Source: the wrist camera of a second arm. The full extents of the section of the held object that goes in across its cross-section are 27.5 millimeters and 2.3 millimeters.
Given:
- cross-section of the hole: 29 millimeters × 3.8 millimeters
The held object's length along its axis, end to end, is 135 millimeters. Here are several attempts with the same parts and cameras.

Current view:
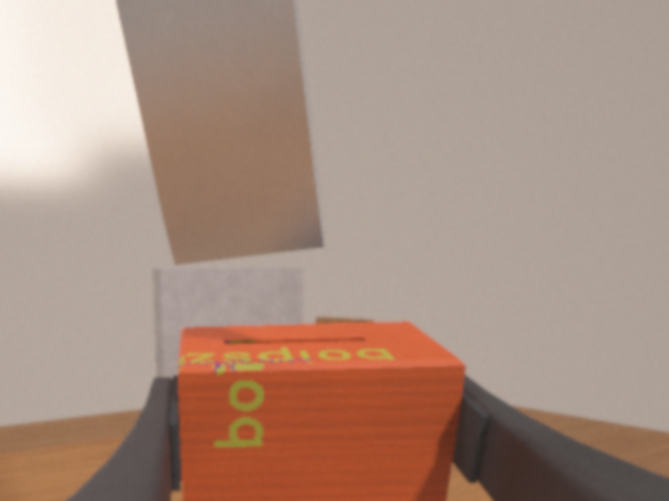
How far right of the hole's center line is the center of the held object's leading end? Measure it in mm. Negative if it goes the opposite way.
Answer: -9.3
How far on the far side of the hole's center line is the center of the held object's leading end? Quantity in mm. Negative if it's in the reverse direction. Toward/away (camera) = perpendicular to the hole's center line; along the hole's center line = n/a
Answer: -15.1
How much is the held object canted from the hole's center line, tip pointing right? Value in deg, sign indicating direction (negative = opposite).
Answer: +10
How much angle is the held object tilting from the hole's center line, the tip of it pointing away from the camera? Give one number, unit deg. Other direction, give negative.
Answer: +3
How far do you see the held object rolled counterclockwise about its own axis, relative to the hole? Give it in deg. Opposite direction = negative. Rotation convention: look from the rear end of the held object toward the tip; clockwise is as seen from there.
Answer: -25

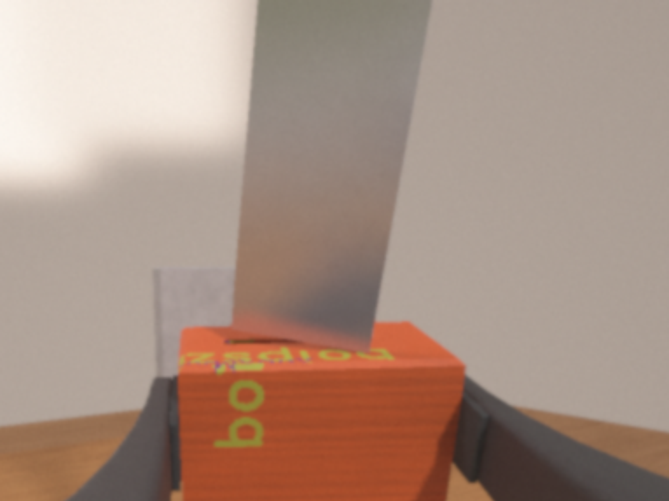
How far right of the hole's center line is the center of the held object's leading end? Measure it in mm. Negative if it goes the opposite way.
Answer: +0.7
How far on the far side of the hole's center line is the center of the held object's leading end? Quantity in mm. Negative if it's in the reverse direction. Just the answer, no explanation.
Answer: -5.3
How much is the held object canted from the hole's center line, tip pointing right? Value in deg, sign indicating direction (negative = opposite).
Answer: -5
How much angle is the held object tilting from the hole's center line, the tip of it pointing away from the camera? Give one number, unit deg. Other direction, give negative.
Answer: +1
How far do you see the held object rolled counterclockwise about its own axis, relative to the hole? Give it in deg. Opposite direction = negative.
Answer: -23
